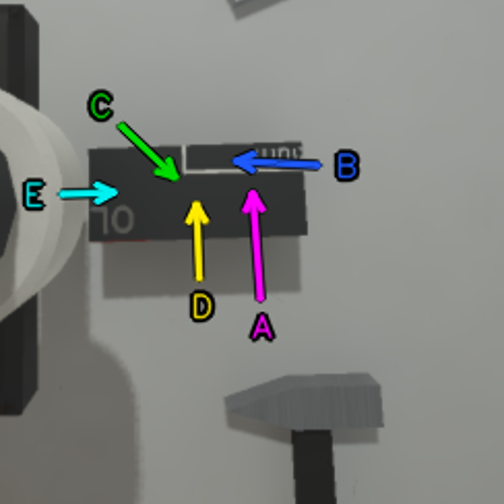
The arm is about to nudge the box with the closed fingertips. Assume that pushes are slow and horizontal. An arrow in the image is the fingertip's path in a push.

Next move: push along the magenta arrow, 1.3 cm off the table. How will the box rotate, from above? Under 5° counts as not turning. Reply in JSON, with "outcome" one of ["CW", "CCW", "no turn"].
{"outcome": "CCW"}
